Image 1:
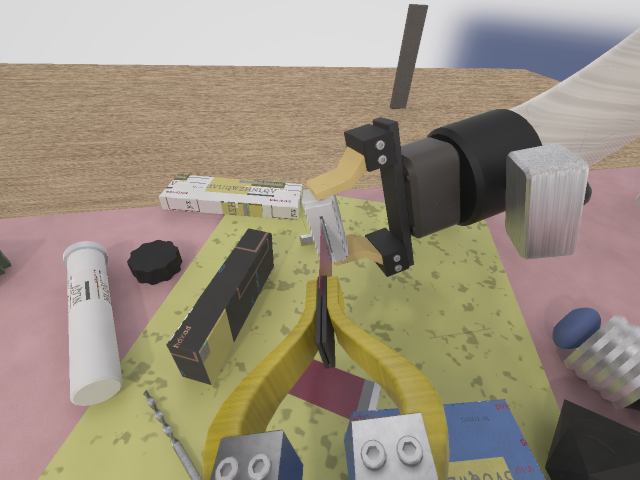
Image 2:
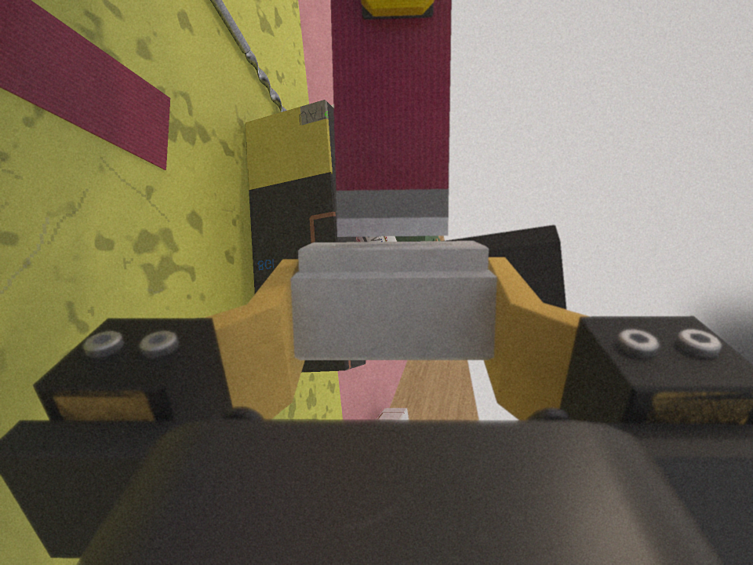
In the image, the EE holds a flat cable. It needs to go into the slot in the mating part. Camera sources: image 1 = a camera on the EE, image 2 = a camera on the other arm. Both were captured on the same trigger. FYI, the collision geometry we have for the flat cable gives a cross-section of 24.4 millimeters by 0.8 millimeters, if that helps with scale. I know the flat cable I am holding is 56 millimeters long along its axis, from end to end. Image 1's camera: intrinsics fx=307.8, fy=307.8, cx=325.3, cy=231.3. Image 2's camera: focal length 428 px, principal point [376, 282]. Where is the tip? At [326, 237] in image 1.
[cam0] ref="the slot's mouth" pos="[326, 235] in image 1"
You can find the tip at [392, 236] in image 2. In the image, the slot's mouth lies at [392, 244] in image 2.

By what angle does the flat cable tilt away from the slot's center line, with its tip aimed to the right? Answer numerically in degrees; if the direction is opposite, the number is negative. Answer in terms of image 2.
0
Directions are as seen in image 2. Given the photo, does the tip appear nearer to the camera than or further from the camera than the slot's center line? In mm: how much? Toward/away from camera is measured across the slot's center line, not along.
0.0 mm
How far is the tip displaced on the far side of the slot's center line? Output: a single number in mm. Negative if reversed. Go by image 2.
0.0
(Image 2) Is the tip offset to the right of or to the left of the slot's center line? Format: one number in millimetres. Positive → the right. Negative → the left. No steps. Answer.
0.0
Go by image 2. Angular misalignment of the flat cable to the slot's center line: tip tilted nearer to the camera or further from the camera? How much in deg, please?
0°
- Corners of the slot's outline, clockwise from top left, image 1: [319, 217], [322, 216], [332, 253], [329, 253]
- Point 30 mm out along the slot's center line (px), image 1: [326, 268]
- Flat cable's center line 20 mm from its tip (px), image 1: [326, 258]
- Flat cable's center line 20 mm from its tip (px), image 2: [391, 142]
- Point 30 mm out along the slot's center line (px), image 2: [391, 101]
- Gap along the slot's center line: 1.8 mm
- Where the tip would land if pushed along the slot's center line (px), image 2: [392, 244]
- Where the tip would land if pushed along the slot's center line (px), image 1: [326, 235]
